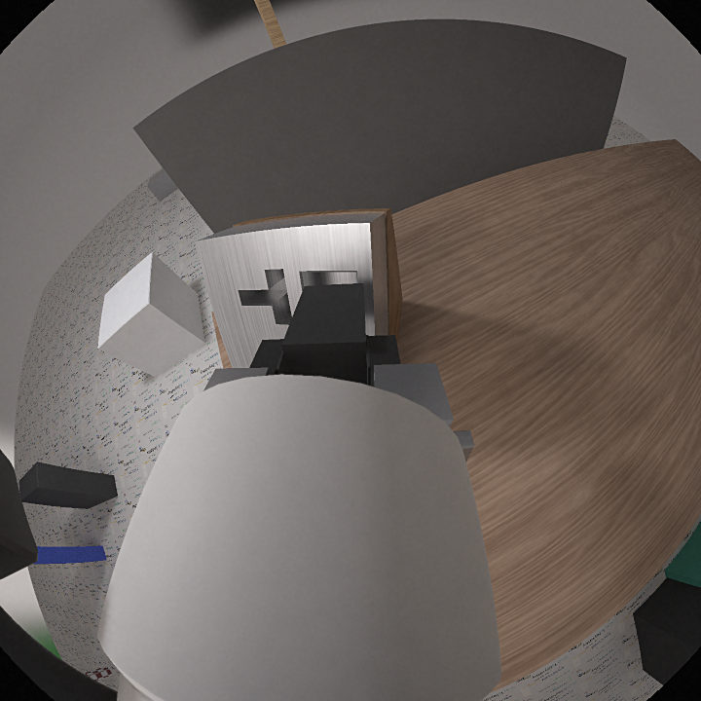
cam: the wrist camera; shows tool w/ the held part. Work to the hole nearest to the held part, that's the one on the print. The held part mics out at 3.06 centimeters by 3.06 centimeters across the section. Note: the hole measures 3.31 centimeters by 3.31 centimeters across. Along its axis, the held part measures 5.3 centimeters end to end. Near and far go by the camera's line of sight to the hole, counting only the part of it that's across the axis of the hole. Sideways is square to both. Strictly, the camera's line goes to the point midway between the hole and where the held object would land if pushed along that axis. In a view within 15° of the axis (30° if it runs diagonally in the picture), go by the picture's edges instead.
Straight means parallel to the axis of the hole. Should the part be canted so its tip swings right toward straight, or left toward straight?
Right

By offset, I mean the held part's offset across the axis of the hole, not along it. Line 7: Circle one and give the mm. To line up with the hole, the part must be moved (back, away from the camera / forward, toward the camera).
Back, away from the camera, 5.3 mm

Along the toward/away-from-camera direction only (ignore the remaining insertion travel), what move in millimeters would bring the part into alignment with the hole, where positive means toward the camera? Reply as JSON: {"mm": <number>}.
{"mm": -5.3}

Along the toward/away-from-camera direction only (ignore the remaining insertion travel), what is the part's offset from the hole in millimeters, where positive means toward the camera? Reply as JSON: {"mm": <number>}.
{"mm": 5.3}

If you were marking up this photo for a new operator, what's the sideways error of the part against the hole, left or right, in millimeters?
Right, 6.5 mm

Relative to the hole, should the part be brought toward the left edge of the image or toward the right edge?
It should be brought toward the left edge.
